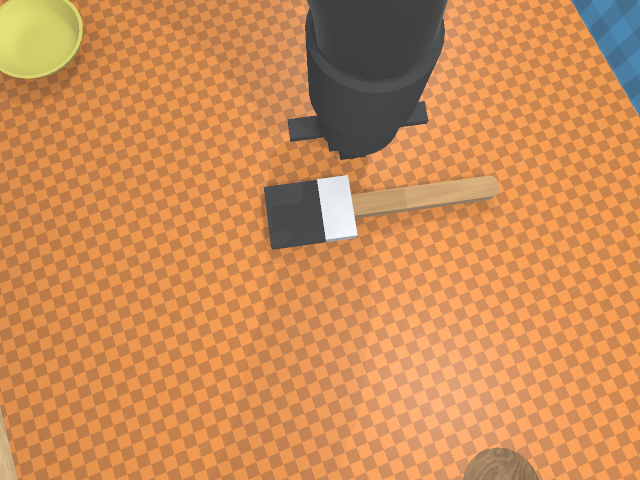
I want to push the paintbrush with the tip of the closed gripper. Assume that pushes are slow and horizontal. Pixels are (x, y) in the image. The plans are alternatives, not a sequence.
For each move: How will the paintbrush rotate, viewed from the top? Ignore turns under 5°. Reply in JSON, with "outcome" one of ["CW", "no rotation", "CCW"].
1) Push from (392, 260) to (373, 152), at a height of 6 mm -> {"outcome": "CCW"}
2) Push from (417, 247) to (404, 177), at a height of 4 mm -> {"outcome": "CCW"}
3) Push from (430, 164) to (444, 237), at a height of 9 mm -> {"outcome": "CW"}
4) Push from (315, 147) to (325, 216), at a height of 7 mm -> {"outcome": "CCW"}
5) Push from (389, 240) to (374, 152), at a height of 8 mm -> {"outcome": "CCW"}
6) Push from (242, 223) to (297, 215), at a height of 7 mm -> {"outcome": "no rotation"}
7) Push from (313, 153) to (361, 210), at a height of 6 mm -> {"outcome": "no rotation"}
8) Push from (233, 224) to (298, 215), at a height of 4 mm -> {"outcome": "no rotation"}
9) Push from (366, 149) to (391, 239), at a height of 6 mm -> {"outcome": "CW"}
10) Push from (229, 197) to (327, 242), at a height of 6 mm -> {"outcome": "CCW"}
